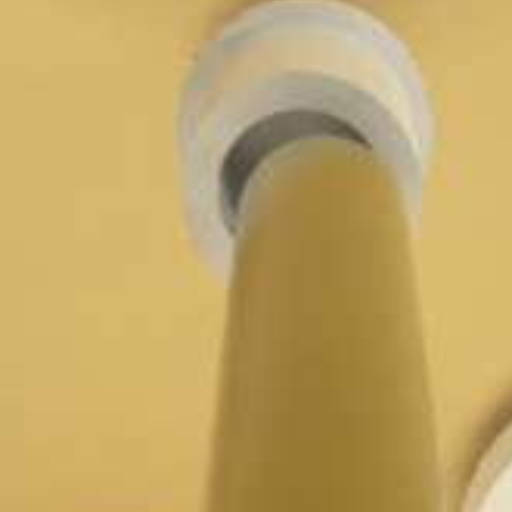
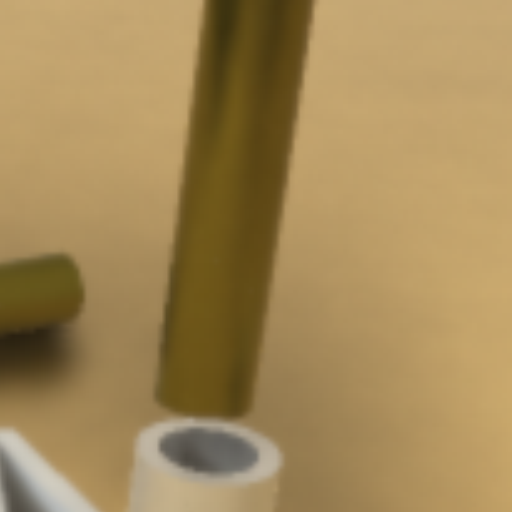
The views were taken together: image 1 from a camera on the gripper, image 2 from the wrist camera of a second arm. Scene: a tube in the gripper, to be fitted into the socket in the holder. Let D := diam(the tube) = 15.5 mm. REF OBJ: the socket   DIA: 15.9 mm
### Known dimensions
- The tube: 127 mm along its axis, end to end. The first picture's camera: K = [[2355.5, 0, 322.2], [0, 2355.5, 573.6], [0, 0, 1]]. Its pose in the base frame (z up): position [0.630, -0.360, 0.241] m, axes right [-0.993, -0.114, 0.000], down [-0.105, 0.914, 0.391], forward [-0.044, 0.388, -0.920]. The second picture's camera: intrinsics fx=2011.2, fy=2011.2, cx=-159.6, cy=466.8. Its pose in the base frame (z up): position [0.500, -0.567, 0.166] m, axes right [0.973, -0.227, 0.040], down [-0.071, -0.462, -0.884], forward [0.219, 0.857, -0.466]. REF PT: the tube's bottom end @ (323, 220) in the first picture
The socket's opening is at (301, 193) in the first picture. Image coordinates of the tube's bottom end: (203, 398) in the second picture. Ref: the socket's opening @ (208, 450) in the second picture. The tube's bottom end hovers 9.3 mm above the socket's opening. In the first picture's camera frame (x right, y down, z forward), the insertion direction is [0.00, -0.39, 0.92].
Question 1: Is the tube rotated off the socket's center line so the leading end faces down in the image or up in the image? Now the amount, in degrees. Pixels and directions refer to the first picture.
0 deg
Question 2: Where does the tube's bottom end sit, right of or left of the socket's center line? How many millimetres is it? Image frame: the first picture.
right, 2.1 mm
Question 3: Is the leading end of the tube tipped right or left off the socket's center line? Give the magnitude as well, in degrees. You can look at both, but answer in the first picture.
0 deg
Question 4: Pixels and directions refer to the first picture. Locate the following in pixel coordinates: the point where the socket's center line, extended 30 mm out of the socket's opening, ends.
(297, 280)
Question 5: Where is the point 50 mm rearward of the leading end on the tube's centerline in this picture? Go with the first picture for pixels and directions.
(322, 396)
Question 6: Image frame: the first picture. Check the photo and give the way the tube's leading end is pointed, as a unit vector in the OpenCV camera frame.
[0.00, -0.39, 0.92]
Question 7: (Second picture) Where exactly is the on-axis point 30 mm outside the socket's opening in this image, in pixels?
(233, 274)
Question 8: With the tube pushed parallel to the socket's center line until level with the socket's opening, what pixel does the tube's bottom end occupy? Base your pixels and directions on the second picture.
(196, 451)
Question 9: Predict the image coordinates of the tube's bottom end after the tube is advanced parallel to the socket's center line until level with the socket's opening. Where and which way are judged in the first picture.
(323, 195)
